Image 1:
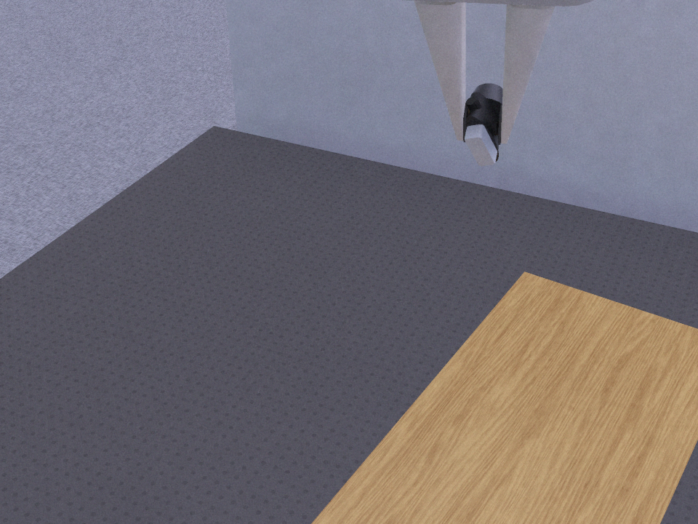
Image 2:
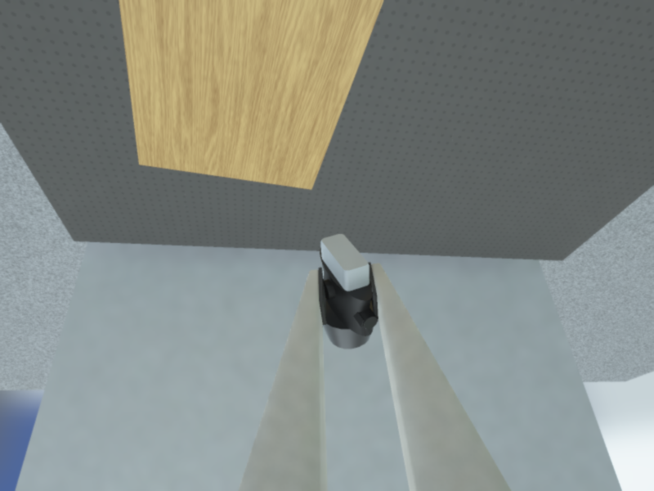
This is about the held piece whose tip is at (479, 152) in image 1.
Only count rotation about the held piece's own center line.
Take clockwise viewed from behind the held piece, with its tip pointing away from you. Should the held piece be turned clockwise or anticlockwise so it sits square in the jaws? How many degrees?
21° anticlockwise

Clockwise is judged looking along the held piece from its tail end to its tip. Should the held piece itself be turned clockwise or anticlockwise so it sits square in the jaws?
Anticlockwise
